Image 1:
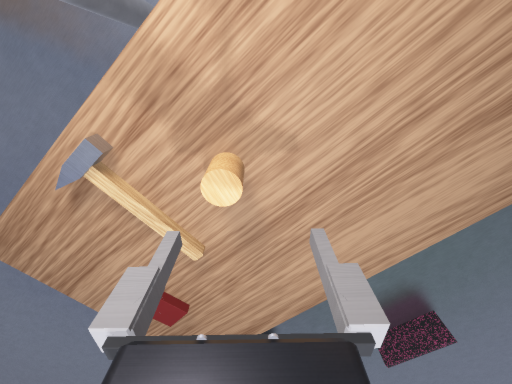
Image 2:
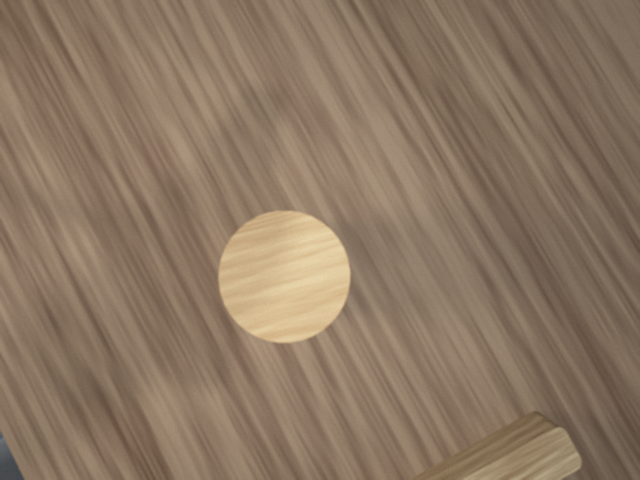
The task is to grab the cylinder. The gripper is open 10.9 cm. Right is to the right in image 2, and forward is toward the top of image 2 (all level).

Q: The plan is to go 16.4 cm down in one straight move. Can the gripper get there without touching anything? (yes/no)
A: no
